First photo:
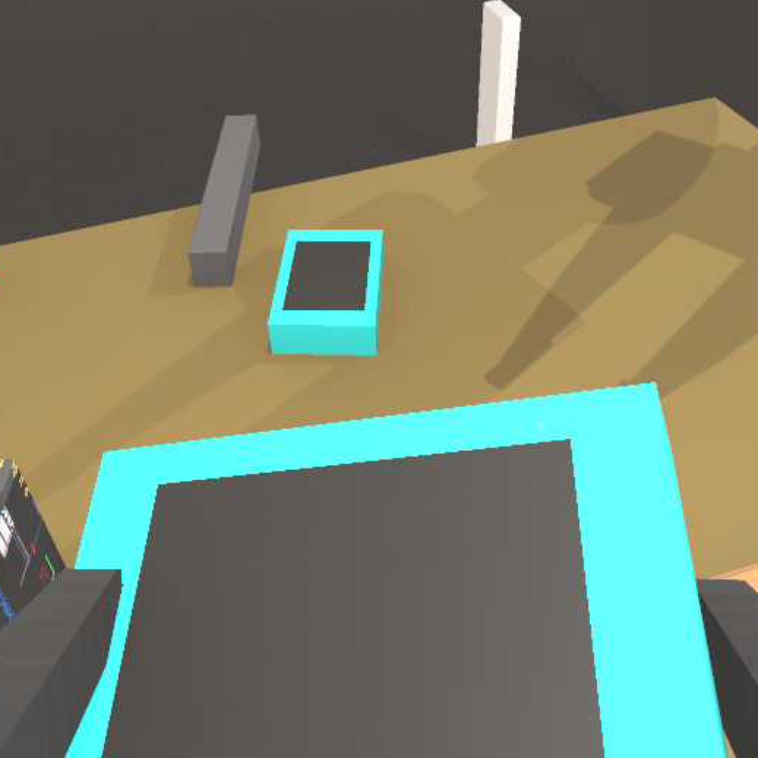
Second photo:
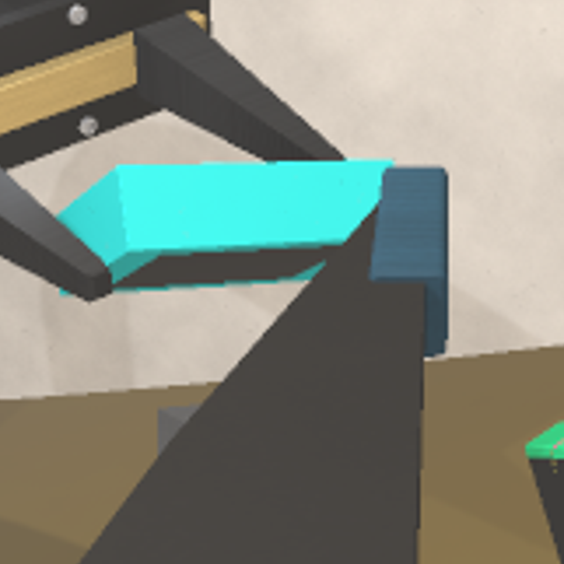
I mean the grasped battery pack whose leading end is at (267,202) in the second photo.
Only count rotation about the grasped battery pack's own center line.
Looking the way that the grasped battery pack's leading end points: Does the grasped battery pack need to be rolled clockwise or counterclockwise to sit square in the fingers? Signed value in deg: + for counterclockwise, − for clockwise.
-19

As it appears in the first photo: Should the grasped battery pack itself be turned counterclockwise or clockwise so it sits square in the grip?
Clockwise

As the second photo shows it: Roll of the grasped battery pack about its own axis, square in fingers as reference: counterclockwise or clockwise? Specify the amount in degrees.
19° clockwise
